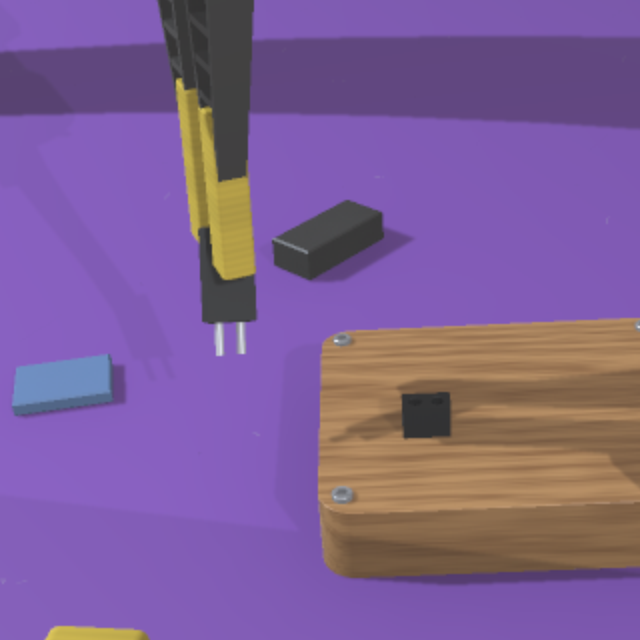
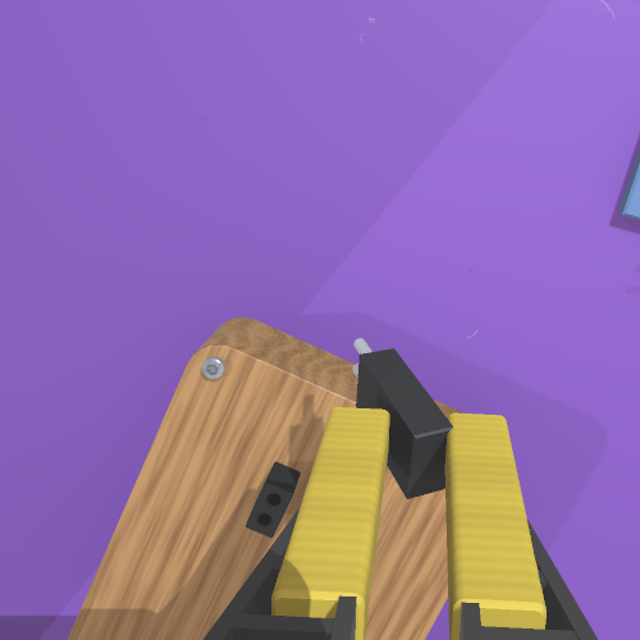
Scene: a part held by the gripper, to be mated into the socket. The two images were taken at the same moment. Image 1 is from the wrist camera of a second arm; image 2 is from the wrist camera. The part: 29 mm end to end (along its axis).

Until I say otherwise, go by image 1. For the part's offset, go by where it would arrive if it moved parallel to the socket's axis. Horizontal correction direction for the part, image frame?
right

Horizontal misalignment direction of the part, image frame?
left

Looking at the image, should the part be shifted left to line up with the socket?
No

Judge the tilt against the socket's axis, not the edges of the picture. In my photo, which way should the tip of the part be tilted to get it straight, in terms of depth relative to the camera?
Away from the camera

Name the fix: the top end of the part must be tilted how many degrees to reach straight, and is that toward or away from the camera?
29 degrees toward the camera

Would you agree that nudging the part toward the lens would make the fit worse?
No

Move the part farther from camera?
No

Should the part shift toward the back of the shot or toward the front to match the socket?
Toward the front
